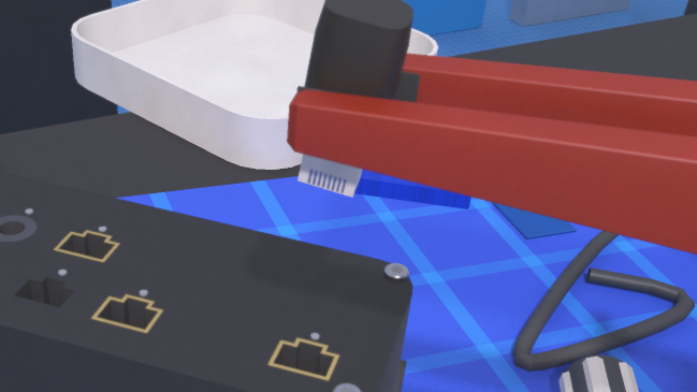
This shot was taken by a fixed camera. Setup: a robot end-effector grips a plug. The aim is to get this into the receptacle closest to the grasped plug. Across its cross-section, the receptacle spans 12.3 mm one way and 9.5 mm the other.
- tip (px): (328,180)
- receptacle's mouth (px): (304,360)
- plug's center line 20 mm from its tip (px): (348,97)
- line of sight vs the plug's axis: 53.5 deg
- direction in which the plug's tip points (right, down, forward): [-0.17, 0.71, 0.69]
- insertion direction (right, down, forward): [-0.07, 0.80, 0.60]
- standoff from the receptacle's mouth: 42.3 mm
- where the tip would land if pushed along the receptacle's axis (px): (313,339)
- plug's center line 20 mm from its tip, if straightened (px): (337,89)
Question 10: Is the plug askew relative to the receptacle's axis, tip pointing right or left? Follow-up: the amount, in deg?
6.1 deg left
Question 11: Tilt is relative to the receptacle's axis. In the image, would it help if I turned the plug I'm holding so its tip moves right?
Yes
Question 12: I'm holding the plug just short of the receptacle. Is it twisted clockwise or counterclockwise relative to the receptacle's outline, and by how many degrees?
Counterclockwise, 2.9 degrees.
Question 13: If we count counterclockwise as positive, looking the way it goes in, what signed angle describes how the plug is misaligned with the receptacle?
2.9°
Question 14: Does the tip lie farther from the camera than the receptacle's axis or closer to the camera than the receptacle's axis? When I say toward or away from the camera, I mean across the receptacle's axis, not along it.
farther
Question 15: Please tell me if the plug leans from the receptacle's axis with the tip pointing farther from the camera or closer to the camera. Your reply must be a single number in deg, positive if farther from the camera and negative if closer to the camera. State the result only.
6.7
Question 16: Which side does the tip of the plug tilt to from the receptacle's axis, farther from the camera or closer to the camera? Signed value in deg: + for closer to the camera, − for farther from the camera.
-6.7
